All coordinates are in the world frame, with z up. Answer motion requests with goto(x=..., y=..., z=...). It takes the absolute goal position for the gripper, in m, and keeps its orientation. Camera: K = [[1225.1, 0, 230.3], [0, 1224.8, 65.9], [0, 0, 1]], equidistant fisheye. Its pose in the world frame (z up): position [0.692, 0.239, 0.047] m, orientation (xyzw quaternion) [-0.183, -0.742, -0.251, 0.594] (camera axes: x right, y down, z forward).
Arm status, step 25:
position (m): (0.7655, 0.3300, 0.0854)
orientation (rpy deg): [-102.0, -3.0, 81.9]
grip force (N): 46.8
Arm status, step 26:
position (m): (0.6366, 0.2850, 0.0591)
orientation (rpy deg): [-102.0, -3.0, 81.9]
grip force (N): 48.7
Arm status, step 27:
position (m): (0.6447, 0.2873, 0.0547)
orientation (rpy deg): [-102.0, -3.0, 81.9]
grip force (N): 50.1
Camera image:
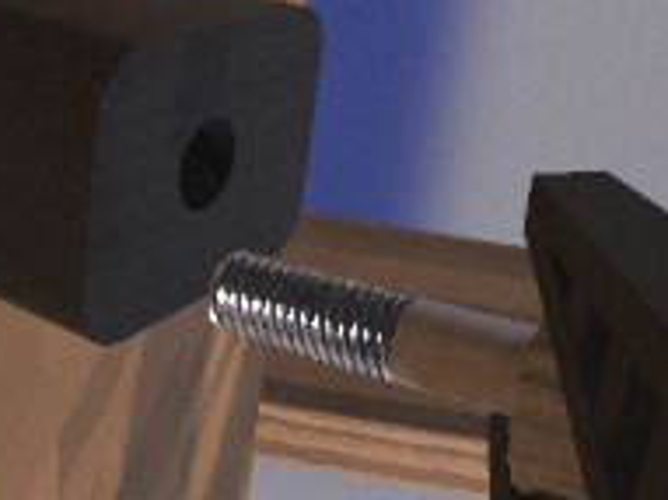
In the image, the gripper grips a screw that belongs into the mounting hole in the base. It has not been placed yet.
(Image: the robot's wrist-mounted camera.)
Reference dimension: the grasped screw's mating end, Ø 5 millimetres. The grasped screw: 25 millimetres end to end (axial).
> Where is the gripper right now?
(0.6447, 0.2873, 0.0547)
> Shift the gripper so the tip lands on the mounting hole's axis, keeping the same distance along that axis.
goto(x=0.6386, y=0.2843, z=0.0566)
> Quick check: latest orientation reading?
[-102.0, -3.0, 81.9]
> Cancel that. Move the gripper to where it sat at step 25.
goto(x=0.7655, y=0.3300, z=0.0854)
